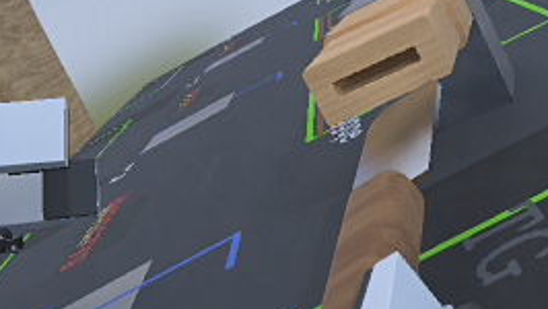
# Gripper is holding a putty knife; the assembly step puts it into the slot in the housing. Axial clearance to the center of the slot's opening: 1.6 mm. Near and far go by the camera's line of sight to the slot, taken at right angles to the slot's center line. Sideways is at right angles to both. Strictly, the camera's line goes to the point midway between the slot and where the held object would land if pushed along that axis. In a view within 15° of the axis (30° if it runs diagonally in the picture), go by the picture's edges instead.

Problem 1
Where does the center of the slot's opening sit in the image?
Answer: [375, 72]
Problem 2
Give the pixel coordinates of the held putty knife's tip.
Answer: [406, 96]
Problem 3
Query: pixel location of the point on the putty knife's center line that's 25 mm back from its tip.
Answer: [399, 132]
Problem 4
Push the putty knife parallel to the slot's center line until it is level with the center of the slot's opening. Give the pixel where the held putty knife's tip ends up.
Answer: [407, 94]
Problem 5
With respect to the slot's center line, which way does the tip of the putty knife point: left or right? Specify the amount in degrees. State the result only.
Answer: 5° left
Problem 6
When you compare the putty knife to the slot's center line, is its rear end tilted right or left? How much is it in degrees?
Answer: 5° right
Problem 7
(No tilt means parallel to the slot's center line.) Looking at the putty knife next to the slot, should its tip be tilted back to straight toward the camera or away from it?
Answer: Its tip should be tilted back away from the camera.
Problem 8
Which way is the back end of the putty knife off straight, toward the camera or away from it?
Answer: Away from the camera, by 3°.
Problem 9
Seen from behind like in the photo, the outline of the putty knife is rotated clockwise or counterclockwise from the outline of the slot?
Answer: counterclockwise
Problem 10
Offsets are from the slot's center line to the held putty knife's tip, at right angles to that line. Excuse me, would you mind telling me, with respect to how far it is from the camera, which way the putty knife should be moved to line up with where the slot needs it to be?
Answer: Nearer the camera
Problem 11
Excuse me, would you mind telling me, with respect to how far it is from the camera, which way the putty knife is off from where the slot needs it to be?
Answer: Too far from the camera
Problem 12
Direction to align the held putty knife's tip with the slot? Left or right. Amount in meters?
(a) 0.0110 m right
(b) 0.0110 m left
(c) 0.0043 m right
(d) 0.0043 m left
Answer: b
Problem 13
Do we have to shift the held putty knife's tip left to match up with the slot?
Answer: yes
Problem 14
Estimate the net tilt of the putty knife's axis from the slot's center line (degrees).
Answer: 6
